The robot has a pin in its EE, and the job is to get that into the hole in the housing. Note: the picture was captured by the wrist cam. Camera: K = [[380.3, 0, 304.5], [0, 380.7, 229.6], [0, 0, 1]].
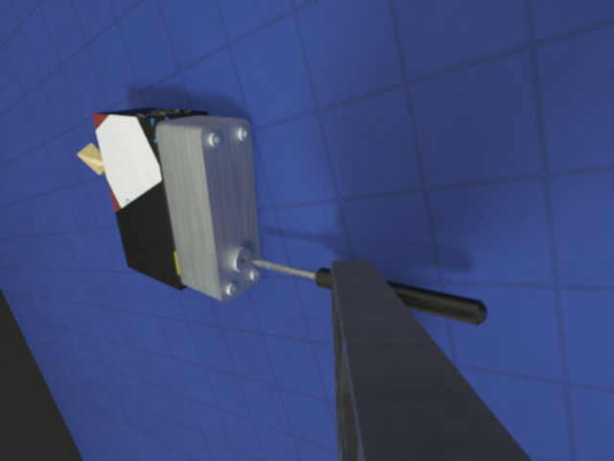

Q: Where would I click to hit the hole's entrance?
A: [243, 260]
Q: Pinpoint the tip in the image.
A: [252, 261]
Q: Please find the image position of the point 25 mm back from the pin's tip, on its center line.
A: [301, 272]
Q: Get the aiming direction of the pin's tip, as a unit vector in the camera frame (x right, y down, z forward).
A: [-0.82, -0.12, 0.56]
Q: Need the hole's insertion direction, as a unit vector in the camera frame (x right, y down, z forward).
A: [-0.82, -0.21, 0.53]
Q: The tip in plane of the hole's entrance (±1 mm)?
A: No
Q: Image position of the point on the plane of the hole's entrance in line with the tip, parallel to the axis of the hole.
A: [238, 257]
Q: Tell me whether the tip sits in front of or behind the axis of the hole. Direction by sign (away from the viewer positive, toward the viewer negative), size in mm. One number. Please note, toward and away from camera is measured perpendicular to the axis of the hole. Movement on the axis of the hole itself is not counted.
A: -3.8
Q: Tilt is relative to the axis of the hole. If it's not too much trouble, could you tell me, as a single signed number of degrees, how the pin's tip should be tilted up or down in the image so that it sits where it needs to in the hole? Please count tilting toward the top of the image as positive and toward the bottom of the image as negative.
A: +4°
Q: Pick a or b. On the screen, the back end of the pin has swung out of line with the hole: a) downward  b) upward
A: b
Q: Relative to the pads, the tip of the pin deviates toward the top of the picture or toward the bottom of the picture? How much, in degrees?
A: 6 deg down
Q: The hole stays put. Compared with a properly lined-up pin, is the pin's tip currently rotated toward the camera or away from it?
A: The tip is rotated 3° away from the camera.
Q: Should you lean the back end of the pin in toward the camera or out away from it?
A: away
